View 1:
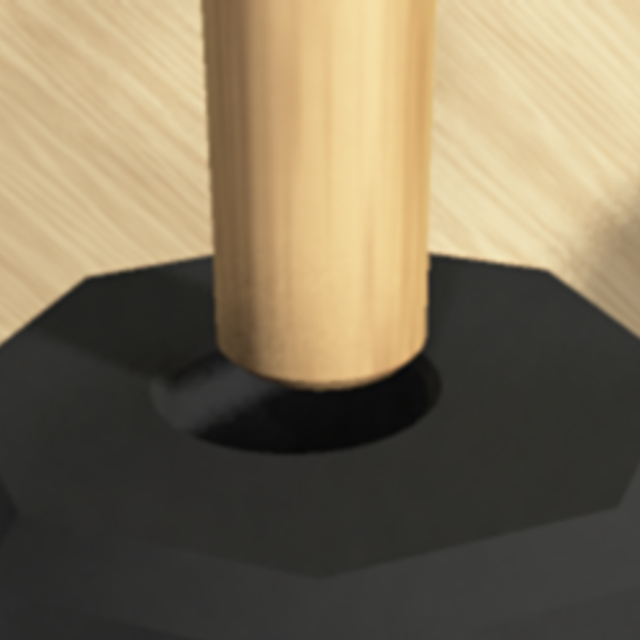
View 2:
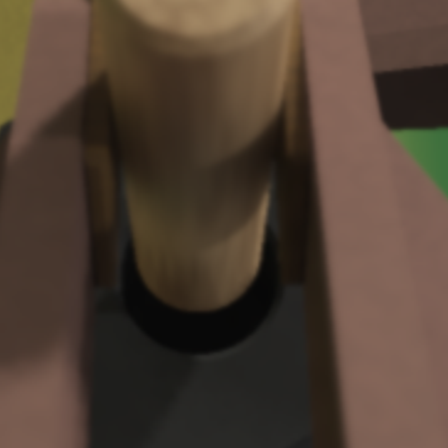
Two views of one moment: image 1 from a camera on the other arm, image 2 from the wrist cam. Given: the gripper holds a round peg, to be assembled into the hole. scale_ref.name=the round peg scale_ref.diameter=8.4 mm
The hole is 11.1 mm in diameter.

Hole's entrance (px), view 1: [295, 383]
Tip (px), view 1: [321, 348]
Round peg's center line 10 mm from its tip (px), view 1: [319, 98]
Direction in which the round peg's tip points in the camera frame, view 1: [0.02, 0.79, 0.61]
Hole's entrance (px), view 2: [198, 273]
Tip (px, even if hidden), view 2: [198, 252]
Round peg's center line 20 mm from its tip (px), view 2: [197, 162]
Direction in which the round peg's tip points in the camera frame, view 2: [0.00, 0.39, 0.92]
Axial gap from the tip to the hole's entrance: 1.6 mm
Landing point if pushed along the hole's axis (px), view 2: [198, 258]
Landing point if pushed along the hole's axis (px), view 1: [321, 384]

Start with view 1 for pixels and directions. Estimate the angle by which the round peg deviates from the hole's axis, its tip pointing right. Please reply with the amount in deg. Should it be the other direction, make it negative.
0

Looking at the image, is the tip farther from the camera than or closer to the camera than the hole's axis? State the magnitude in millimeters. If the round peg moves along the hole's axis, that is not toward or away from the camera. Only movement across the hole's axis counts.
0.1 mm closer

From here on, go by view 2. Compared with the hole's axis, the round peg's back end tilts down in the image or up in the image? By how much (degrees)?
0 degrees
